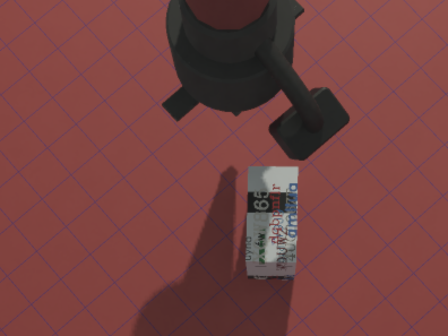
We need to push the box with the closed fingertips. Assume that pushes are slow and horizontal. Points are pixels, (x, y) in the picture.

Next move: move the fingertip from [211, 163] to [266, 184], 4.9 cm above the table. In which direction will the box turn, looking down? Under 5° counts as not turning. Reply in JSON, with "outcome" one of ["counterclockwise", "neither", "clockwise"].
{"outcome": "clockwise"}
